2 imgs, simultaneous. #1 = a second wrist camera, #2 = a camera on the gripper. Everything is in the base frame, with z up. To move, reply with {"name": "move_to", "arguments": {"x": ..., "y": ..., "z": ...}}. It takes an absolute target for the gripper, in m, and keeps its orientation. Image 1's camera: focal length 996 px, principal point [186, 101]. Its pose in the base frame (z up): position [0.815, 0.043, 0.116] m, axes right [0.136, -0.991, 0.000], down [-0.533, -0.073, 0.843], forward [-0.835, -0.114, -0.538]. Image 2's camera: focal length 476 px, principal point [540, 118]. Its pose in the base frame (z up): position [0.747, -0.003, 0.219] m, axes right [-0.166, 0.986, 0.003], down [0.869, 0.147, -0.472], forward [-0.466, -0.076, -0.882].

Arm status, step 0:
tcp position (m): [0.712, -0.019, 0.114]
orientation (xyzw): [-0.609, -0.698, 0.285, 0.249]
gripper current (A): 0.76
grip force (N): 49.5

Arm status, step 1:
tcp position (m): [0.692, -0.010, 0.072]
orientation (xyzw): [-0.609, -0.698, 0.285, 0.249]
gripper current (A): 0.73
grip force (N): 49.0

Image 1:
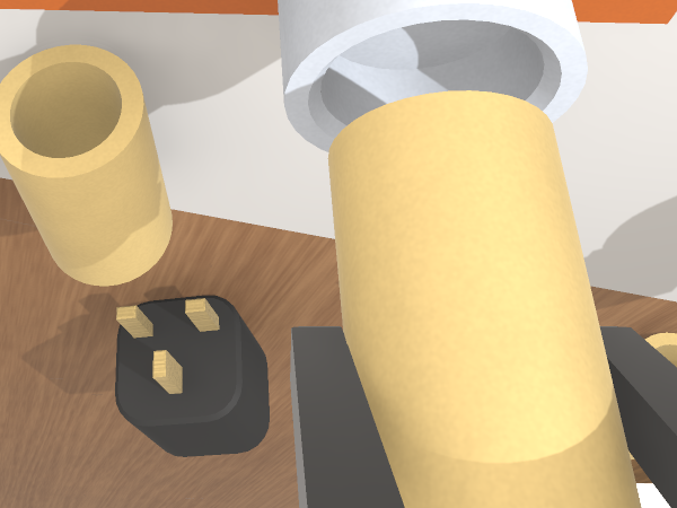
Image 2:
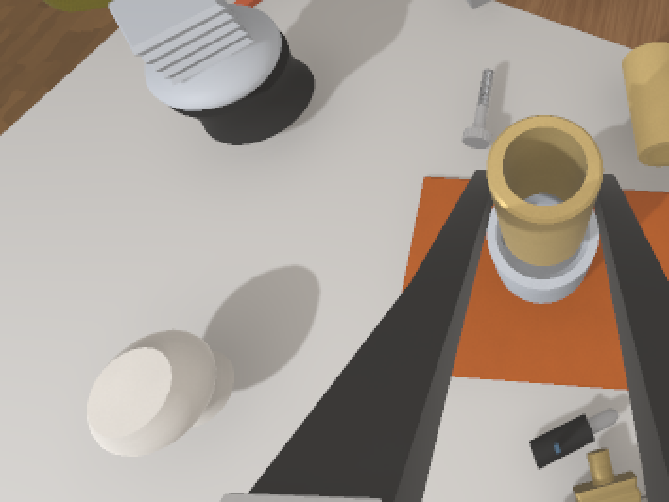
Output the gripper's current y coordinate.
-0.010

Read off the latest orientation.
[-0.609, -0.698, 0.285, 0.249]

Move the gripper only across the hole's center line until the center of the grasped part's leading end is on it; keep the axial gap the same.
{"name": "move_to", "arguments": {"x": 0.692, "y": -0.010, "z": 0.072}}

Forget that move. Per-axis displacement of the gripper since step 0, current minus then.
[-0.020, 0.009, -0.042]
